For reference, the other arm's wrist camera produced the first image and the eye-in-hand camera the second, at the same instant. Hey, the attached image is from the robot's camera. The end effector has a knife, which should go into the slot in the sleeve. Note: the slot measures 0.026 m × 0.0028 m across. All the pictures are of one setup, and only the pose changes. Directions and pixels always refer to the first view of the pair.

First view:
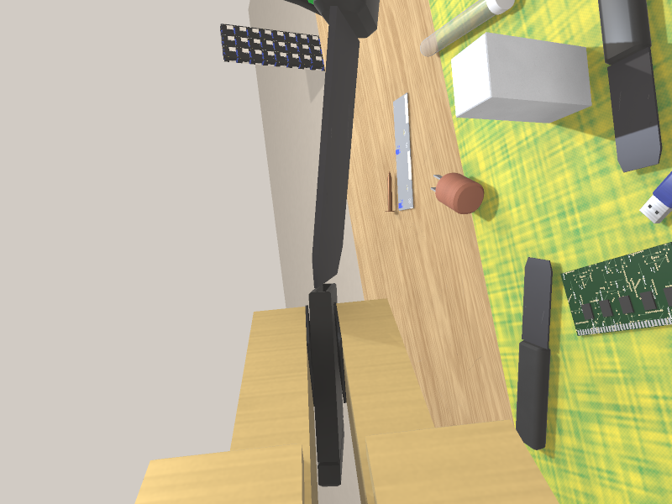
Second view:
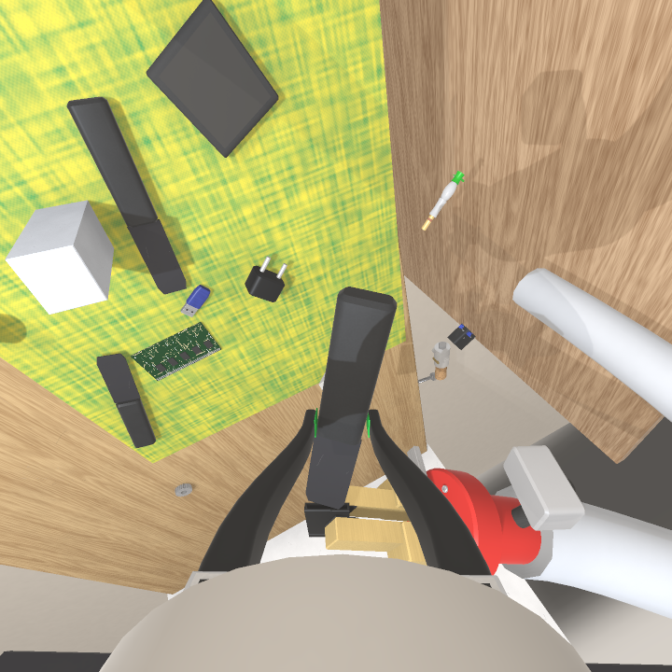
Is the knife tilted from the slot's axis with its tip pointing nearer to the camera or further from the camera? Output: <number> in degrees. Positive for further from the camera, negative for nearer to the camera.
10
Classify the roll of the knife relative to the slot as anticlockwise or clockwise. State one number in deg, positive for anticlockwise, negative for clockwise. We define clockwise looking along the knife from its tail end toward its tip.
-12
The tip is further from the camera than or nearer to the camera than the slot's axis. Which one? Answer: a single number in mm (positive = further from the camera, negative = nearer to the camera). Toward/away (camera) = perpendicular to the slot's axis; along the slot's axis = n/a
2.0
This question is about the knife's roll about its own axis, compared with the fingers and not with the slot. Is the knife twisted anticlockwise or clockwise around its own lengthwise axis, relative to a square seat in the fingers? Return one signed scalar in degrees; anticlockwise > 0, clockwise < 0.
-11
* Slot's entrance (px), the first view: (324, 287)

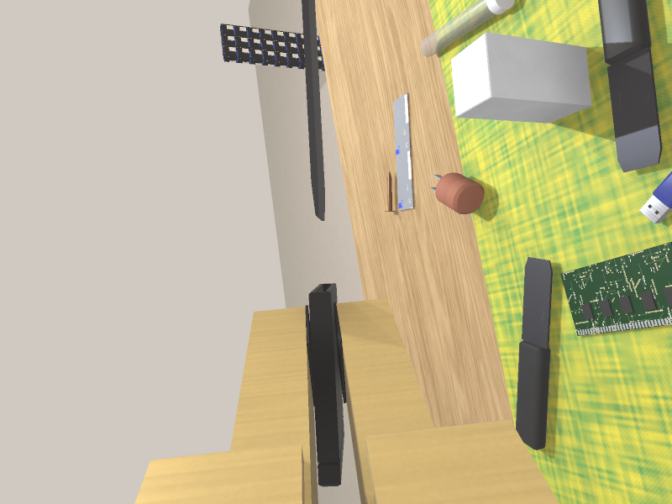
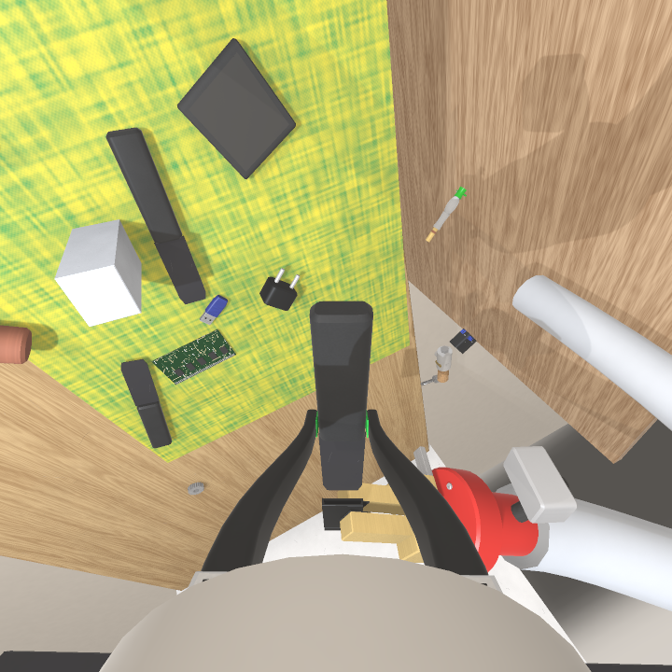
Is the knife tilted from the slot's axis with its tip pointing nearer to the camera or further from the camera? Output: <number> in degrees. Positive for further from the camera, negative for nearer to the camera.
0
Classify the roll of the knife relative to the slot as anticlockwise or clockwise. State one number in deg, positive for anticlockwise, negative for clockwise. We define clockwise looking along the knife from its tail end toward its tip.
0
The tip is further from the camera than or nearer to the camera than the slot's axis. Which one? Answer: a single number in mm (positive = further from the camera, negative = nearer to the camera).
0.0
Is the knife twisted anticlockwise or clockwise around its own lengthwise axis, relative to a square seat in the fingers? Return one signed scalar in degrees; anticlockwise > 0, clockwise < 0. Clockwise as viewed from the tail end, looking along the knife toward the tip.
0
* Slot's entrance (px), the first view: (324, 287)
